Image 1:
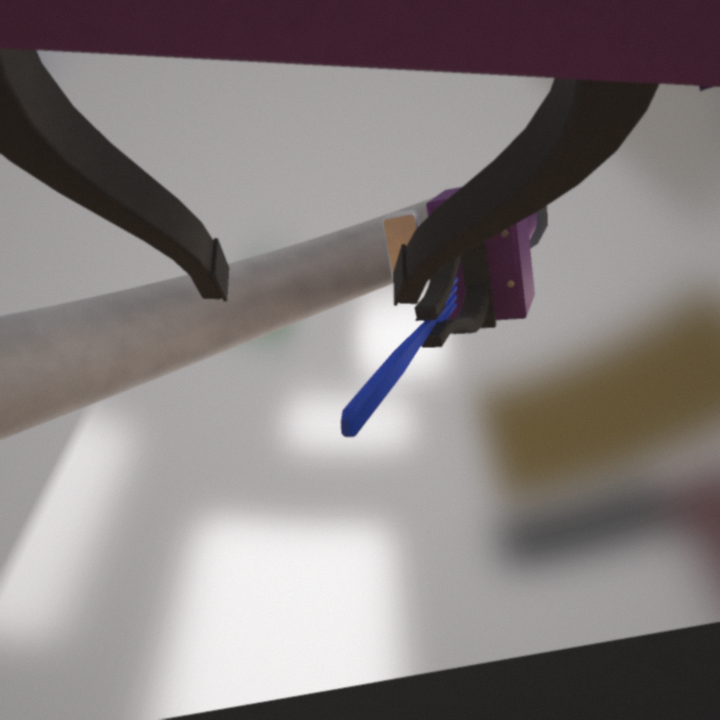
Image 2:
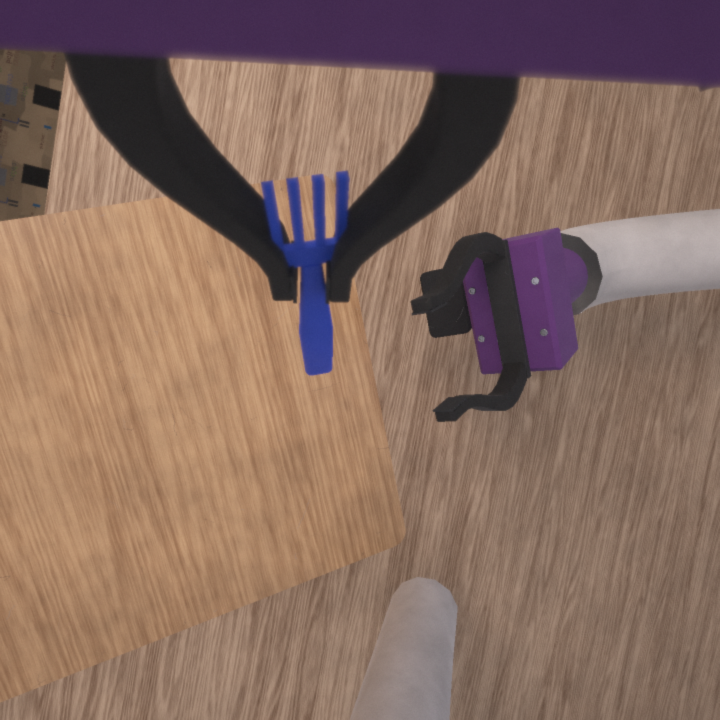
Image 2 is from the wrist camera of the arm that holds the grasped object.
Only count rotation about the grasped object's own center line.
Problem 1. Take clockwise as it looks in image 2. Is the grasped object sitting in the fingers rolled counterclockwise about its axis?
yes
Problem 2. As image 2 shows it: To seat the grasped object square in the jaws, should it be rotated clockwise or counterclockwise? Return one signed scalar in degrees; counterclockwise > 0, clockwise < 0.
-11
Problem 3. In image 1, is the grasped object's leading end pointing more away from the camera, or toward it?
toward
